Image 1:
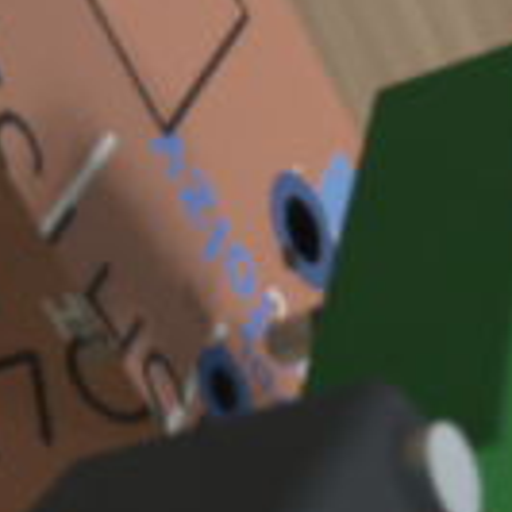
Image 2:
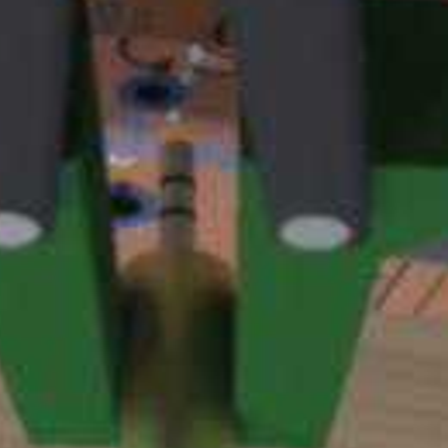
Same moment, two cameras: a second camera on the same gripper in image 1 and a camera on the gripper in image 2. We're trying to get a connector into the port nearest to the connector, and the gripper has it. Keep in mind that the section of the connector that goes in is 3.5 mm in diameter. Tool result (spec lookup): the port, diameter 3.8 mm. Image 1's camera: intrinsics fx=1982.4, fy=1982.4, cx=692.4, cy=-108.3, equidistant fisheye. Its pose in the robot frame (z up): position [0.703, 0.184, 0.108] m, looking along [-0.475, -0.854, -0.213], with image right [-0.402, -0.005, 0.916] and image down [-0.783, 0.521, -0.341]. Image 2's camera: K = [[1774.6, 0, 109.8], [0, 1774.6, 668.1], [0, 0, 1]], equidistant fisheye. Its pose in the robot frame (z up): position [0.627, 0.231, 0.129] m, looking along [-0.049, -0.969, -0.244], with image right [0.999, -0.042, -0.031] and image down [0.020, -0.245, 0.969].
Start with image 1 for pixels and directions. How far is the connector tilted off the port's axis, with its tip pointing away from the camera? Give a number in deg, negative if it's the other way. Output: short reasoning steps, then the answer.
Tip at (273, 345)
10 mm back along its center line: (392, 307)
If it were straight, that would be at (393, 308)
The difference has a component of 0.6 px toward the camera
At about 5.9 px/mm, that's 0.6 / 5.9 = 0.1 mm
Its rear end leans asin(0.1 / 10) = 1° that way, so its tip points away from the camera
Answer: +1

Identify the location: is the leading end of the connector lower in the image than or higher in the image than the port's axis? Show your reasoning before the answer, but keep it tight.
Tip at (273, 345), port at (223, 389)
Gap along the axis ≈ 5.9 mm
Pushed straight in, it lands at (206, 365)
Its miss has a component of 28.1 px up in the image
Scale that way ≈ 13.64 px/mm
Offset = 28.1 / 13.64 = 2.1 mm
Answer: higher

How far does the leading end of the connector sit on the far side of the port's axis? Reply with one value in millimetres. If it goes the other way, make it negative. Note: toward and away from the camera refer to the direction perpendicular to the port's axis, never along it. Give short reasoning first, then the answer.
Image 1: tip at (273, 345), port at (223, 389)
Image 2: tip at (177, 145), port at (152, 92)
Let g be the gap along the axis, d the offset away from image 1's camera, and s the offset downward in image 1
s ≈ -2.1 mm
In image 1 it looks 4.4 mm out along the axis: 0.87 g + 0.5 d = 4.4
In image 2 it looks 2.4 mm across the axis (right is positive): -0.6 d - 0.8 s = 2.4
Solving: g = 5.7 mm, d = -1.2 mm
Answer: -1.2

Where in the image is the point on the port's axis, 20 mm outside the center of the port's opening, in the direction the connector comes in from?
(461, 318)

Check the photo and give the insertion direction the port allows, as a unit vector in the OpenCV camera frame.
[-0.92, 0.34, 0.21]

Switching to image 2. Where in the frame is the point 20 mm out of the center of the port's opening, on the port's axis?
(148, 273)

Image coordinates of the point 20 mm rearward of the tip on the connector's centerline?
(177, 332)

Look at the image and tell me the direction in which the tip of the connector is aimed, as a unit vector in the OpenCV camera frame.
[0.02, -0.97, 0.25]

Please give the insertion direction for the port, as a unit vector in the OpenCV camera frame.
[0.03, -0.97, 0.24]

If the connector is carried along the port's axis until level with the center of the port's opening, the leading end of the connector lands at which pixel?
(177, 94)

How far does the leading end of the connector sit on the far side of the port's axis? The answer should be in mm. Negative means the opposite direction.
+0.2
